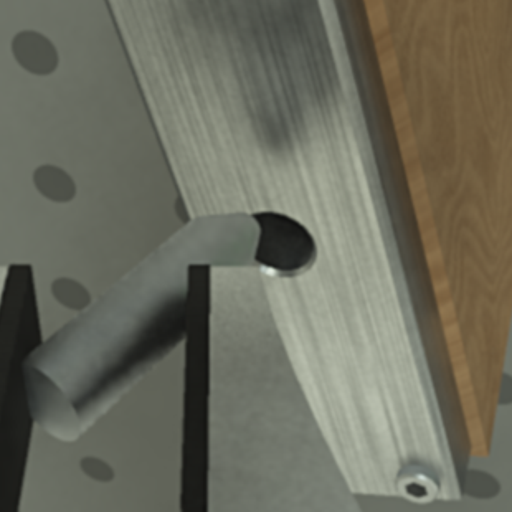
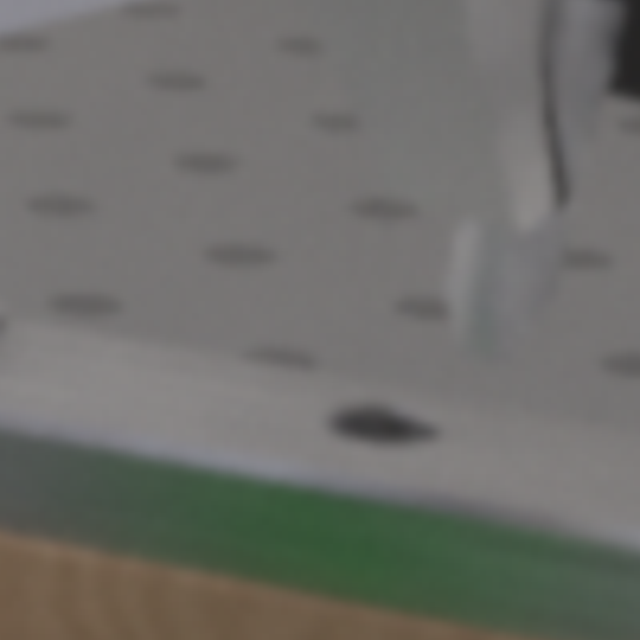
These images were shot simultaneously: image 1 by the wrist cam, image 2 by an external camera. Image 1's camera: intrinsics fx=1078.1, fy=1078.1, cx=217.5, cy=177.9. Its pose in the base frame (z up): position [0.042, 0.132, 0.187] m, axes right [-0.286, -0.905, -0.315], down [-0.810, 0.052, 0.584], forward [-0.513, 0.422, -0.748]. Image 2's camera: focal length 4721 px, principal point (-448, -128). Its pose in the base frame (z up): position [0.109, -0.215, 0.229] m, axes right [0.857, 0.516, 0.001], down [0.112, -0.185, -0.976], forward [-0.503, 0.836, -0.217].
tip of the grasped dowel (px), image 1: (247, 225)
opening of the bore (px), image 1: (275, 245)
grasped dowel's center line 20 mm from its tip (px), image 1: (141, 318)
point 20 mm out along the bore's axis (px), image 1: (230, 349)
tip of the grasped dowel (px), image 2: (480, 362)
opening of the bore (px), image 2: (383, 424)
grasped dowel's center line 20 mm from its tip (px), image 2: (533, 152)
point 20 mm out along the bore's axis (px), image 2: (392, 219)
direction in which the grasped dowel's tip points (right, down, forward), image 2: [-0.24, 0.97, -0.01]
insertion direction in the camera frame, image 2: [0.00, 0.98, 0.22]
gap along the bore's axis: 8.1 mm
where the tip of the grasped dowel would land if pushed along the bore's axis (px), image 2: (476, 445)
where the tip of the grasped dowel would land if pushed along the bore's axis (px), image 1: (265, 186)

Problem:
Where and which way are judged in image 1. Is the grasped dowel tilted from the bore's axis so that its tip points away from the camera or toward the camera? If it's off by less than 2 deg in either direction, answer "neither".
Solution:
toward

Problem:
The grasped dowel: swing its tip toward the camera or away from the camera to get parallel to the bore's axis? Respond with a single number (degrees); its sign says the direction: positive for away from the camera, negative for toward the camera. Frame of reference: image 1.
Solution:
6

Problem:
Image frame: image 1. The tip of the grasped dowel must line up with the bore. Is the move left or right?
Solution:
right

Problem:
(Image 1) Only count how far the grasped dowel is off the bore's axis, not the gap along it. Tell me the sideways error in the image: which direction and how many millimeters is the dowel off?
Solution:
Left, 4.4 mm

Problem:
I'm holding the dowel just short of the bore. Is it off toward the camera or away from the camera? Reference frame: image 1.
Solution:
It's off toward the camera.

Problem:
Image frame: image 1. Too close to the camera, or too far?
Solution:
Too close.

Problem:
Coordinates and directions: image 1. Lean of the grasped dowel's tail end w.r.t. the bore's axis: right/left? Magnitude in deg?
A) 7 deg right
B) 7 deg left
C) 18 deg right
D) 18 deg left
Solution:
D

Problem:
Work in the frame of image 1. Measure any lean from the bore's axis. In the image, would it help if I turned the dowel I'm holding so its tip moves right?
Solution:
No

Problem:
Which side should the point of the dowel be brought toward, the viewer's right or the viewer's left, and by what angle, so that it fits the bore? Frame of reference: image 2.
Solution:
The viewer's right, 11°
